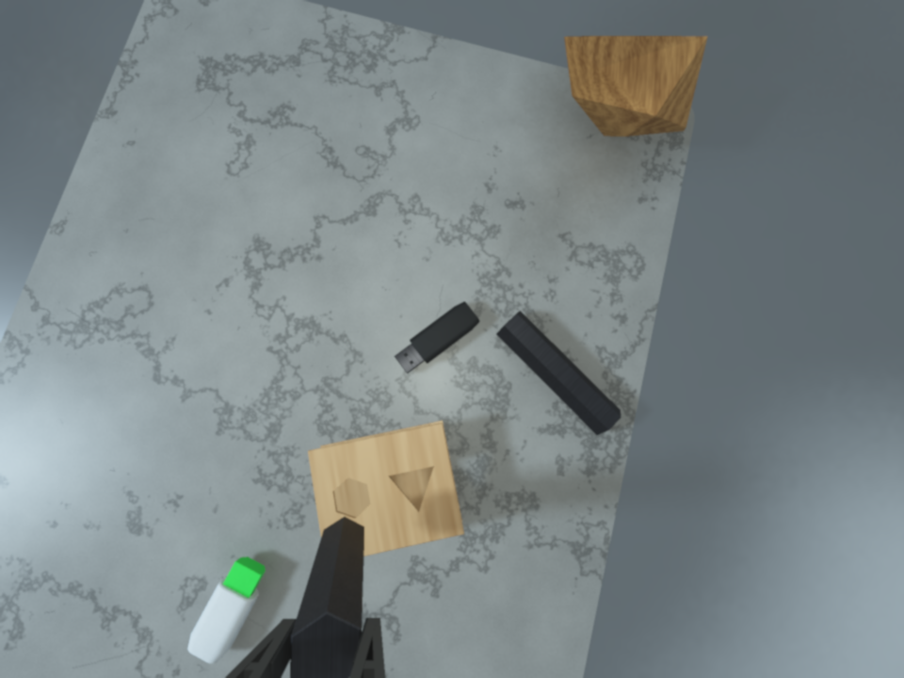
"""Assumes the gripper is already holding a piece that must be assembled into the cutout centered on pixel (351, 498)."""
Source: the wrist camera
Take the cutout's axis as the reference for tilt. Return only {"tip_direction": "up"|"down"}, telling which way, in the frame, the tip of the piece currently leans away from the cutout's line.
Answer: {"tip_direction": "up"}

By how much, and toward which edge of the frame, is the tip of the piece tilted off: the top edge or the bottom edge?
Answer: 2° toward the top edge

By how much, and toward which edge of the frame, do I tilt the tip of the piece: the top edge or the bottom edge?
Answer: 2° toward the bottom edge

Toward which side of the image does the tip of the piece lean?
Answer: Left

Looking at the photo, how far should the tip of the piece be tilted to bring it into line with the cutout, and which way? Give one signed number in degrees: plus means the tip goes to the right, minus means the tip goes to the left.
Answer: 9°

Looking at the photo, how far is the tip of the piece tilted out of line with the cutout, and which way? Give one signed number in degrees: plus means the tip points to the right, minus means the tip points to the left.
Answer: -9°

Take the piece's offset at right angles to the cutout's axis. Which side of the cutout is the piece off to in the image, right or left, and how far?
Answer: Right, 2.7 mm

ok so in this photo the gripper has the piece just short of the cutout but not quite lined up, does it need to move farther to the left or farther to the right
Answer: farther to the left

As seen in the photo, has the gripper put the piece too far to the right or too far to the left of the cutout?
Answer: It has put it too far to the right.

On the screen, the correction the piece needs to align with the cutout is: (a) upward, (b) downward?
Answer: (a) upward

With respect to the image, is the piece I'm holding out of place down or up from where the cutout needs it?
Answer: down

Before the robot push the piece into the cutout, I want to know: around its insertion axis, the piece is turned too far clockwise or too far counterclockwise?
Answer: Too far clockwise
